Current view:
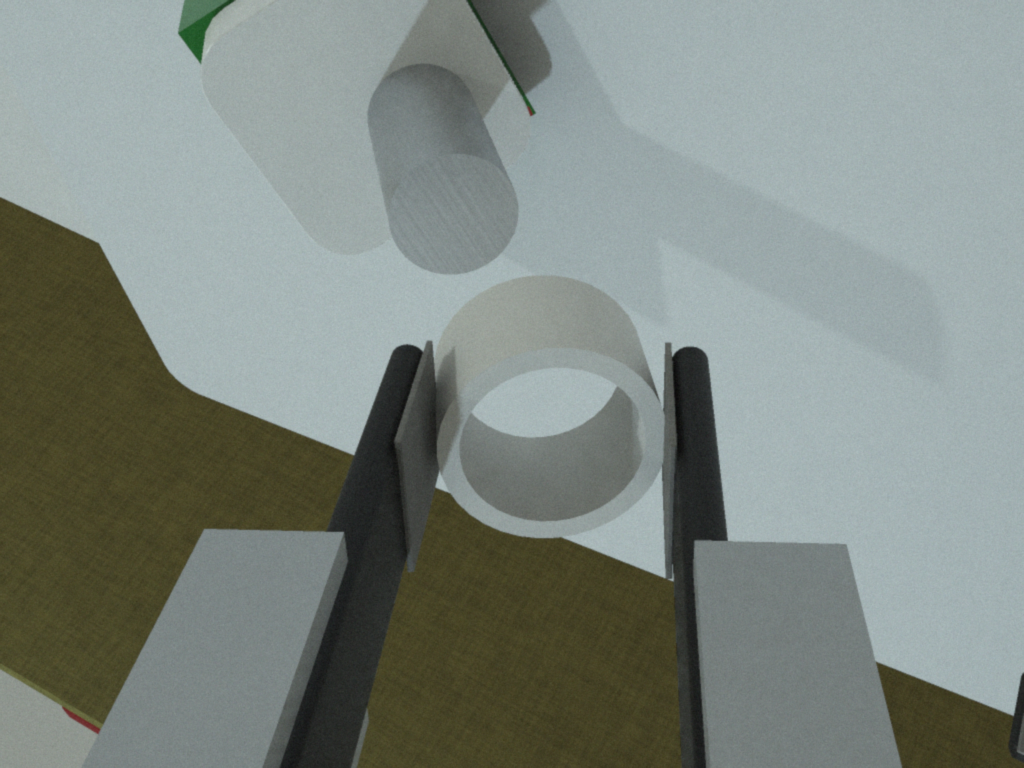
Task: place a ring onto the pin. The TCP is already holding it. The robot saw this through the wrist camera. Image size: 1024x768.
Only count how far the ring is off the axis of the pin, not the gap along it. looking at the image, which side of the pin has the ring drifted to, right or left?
right
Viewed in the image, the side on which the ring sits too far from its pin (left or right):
Right
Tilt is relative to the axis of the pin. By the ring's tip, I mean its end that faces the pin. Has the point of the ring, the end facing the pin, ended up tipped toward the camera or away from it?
Away from it
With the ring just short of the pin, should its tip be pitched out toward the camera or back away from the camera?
Out toward the camera
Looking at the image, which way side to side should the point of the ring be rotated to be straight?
Left
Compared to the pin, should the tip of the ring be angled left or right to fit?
Left.
